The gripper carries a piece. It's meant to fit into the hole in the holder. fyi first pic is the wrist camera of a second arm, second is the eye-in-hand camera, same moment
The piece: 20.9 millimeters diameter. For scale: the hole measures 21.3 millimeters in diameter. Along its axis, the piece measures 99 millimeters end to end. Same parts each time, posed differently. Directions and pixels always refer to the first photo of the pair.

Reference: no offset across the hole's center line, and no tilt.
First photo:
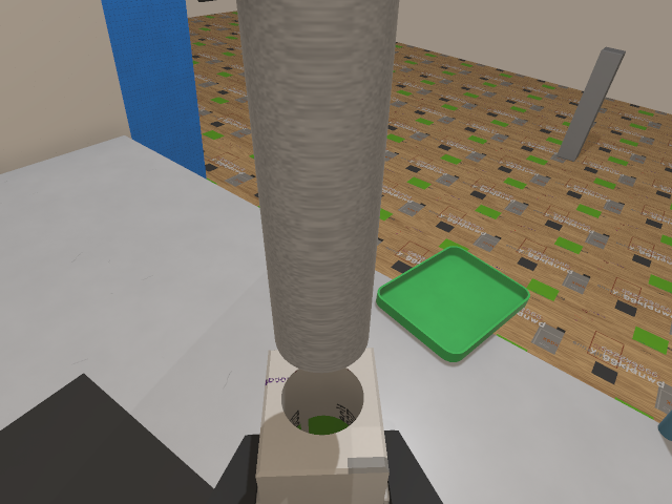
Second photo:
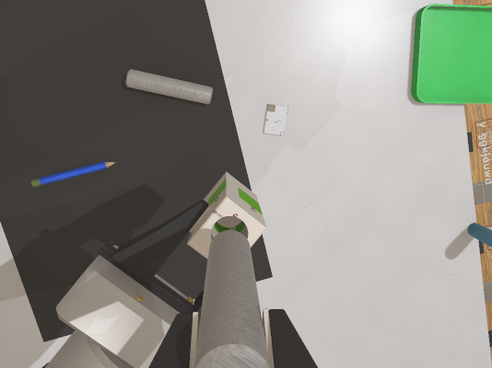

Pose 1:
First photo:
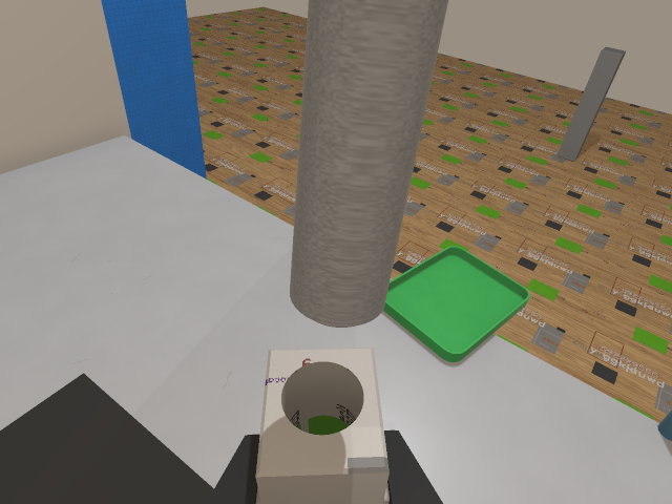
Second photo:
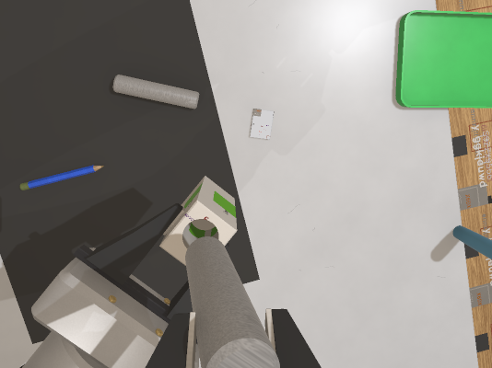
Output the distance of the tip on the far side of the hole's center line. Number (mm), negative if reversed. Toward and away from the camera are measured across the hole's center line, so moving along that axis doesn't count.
3
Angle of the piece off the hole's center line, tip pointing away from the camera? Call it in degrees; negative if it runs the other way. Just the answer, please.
-7
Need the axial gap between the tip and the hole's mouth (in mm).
31 mm

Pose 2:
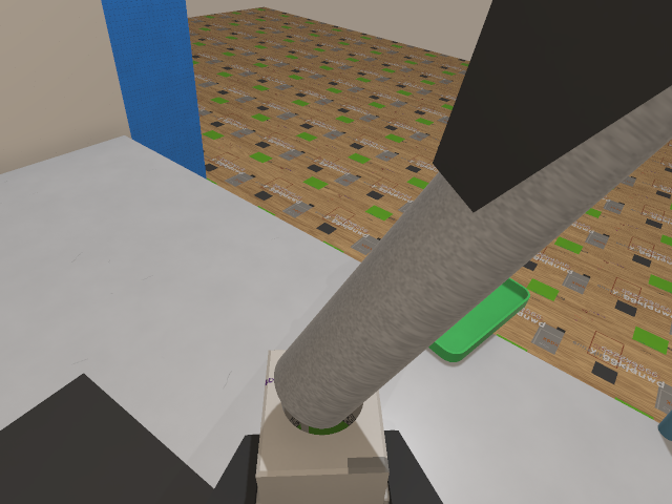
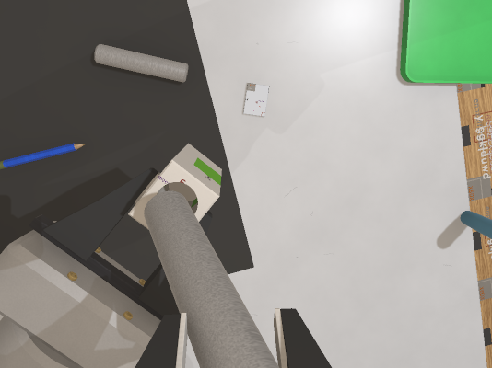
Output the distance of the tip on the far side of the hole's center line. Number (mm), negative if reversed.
-3
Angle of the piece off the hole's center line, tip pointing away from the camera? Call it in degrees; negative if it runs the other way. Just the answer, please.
2
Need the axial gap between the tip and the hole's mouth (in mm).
7 mm

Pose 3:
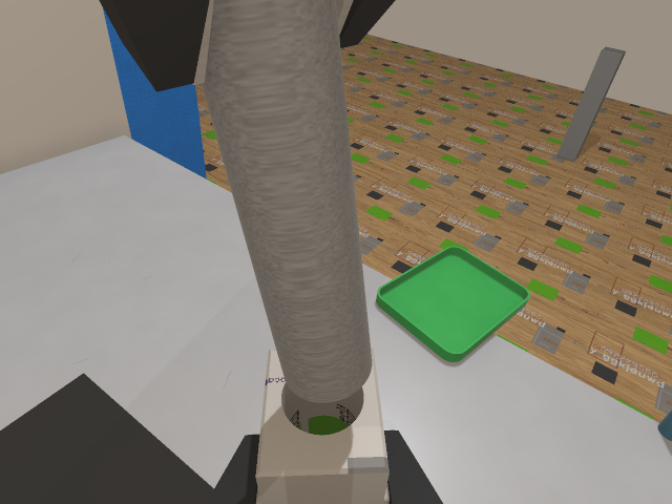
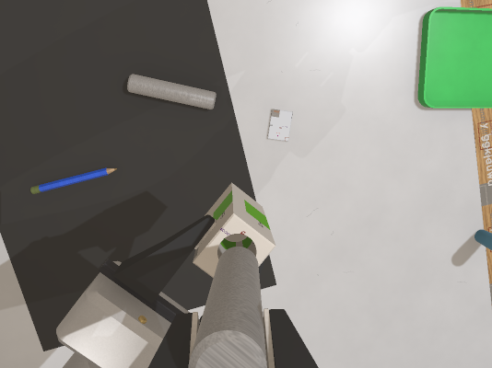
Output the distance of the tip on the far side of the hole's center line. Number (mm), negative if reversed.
-1
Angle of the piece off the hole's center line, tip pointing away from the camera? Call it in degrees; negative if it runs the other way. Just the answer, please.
-4
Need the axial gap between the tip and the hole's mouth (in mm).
13 mm

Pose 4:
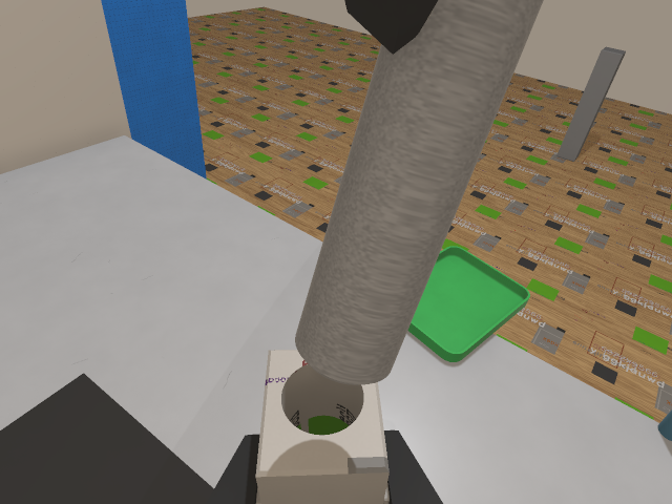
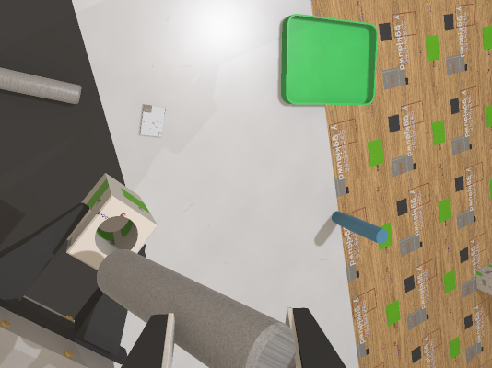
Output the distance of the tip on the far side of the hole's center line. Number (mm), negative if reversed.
-7
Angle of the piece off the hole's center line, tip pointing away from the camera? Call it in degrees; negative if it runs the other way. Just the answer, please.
-16
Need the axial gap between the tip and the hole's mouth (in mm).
26 mm
